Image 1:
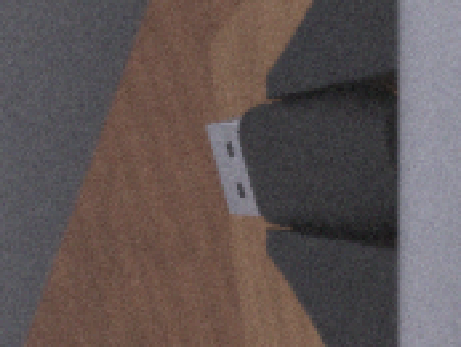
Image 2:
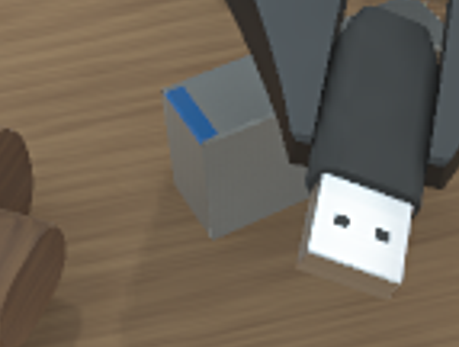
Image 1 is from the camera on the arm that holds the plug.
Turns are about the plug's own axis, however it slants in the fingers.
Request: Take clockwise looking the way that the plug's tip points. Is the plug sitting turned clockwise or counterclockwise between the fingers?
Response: Counterclockwise
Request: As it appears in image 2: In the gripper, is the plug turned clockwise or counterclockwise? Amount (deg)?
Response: Clockwise, 17°
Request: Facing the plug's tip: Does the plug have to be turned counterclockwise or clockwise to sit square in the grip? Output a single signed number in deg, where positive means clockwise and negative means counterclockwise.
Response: -17
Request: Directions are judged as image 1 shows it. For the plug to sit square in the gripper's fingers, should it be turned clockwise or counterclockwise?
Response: Clockwise
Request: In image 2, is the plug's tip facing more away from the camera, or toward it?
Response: Toward
